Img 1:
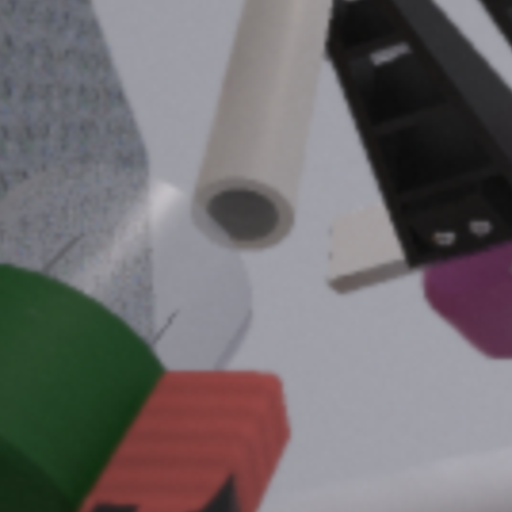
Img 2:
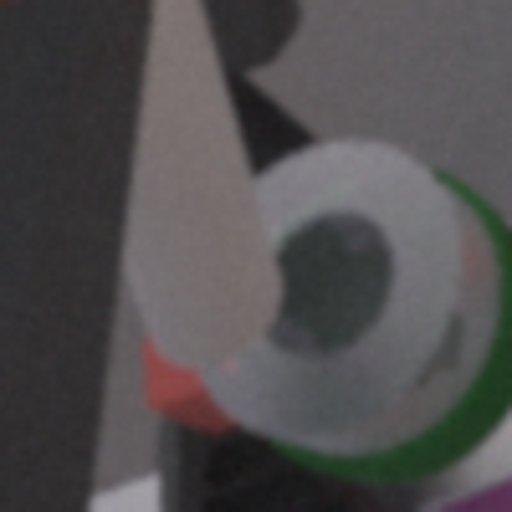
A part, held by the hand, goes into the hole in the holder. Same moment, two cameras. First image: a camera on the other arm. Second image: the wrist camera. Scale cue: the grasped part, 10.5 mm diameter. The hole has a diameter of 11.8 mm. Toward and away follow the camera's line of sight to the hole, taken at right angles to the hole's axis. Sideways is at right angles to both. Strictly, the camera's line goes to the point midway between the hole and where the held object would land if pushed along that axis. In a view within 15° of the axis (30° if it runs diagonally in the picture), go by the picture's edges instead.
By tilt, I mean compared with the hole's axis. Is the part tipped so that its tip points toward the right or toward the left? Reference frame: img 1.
Its tip points toward the right.

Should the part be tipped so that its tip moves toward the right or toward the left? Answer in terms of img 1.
Its tip should move toward the left.

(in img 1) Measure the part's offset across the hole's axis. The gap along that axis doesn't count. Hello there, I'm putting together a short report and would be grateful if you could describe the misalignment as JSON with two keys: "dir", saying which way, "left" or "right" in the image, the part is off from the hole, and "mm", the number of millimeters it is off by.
{"dir": "right", "mm": 5.3}

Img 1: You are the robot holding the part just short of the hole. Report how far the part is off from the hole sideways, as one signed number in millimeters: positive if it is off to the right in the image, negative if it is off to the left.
+5.3 mm

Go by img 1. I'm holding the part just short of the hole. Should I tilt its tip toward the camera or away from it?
Toward the camera.
